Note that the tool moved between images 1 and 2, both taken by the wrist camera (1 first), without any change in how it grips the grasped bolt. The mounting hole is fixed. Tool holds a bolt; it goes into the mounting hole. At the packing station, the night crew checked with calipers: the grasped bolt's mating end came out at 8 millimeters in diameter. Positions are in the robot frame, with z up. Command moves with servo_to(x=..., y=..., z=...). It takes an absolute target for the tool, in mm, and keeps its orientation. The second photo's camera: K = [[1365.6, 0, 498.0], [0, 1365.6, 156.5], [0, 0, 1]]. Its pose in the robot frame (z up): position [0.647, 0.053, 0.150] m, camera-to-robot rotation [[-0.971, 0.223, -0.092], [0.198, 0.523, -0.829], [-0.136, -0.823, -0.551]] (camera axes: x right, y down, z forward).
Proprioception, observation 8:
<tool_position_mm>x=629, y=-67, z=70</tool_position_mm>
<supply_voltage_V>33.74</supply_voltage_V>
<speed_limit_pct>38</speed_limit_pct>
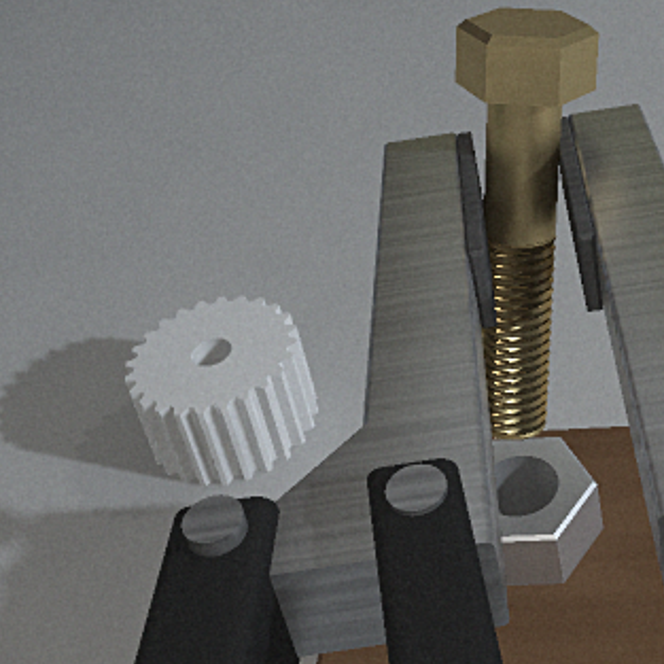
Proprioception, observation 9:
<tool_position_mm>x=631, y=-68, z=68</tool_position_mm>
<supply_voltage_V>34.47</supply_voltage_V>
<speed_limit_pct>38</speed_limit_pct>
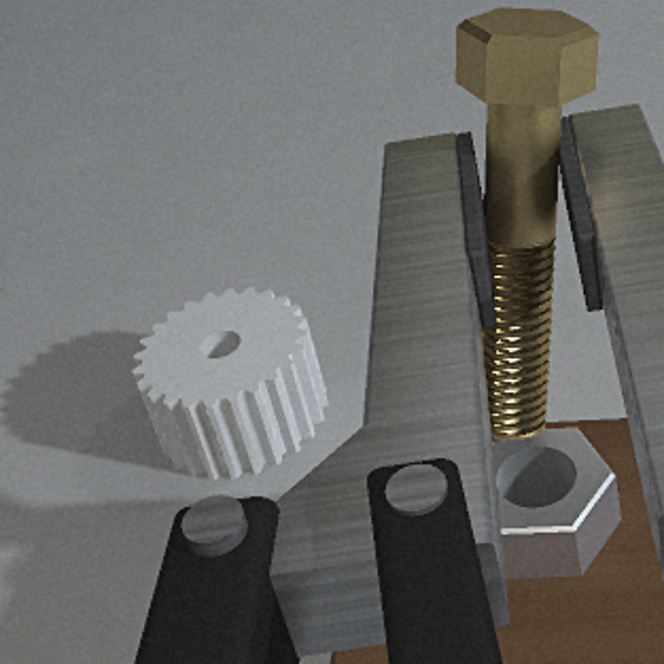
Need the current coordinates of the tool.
x=631, y=-68, z=68
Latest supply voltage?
34.47 V
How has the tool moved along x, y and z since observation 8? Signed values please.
x=2, y=-1, z=-2
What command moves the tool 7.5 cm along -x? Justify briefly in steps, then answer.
Now at x=631, y=-68, z=68
Move by x=-75, y=0, z=0
x: 631 - 75 = 556
y: -68 + 0 = -68
z: 68 + 0 = 68
Answer: servo_to(x=556, y=-68, z=68)
